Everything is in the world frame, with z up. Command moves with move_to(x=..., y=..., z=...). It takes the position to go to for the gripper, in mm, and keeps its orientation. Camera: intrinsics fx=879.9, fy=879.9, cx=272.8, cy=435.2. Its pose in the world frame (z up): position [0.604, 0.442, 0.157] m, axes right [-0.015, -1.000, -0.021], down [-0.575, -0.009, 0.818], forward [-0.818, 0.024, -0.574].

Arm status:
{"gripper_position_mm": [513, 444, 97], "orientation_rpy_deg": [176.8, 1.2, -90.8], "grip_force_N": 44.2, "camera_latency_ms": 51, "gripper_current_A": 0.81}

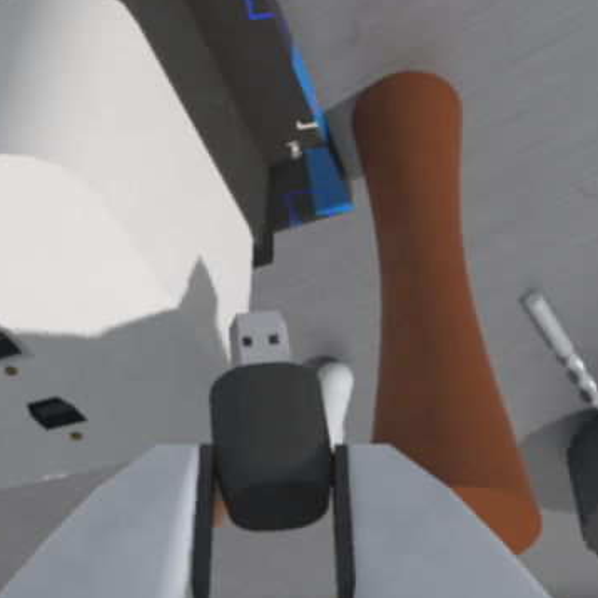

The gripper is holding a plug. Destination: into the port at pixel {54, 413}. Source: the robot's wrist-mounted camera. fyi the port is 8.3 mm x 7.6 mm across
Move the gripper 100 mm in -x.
move_to(x=413, y=444, z=97)
